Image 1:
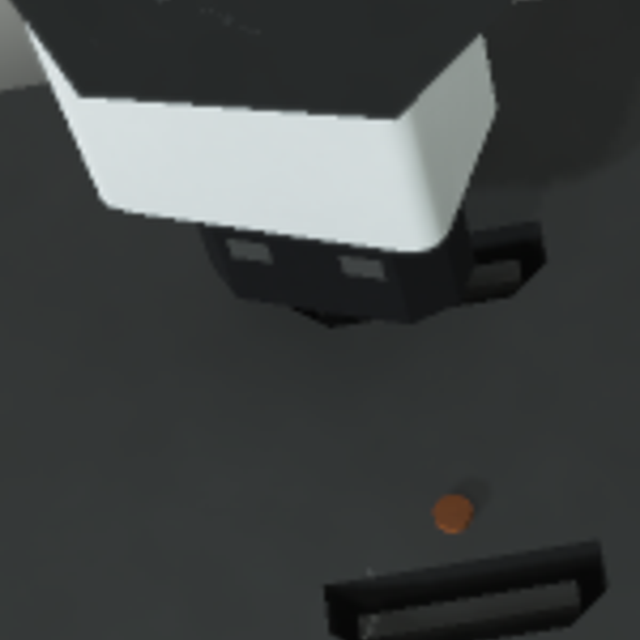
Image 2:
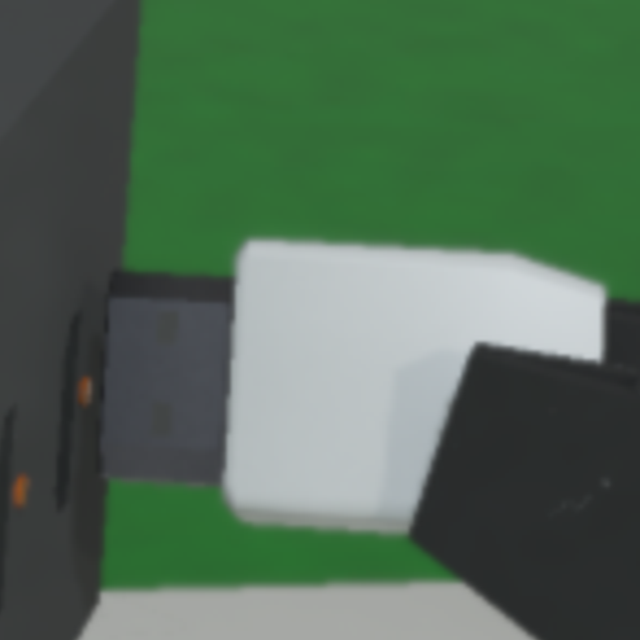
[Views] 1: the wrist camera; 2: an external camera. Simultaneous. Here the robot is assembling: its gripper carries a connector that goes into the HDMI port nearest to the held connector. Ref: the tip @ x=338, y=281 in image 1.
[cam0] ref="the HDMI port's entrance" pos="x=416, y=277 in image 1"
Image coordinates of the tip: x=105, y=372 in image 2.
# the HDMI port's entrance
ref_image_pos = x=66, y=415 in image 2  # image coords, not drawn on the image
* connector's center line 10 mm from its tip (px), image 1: x=294, y=142
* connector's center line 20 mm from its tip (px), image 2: x=402, y=391
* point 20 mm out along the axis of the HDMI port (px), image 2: x=356, y=458
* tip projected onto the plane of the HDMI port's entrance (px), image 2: x=65, y=367
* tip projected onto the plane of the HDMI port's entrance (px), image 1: x=345, y=314
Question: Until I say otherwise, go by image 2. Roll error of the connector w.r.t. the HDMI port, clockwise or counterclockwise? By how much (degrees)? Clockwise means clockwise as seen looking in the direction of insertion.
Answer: clockwise, 25°
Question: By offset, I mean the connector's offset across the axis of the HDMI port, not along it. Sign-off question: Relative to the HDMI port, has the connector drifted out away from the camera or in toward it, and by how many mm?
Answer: In toward the camera, 2.9 mm
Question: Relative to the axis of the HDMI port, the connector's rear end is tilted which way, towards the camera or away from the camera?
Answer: away
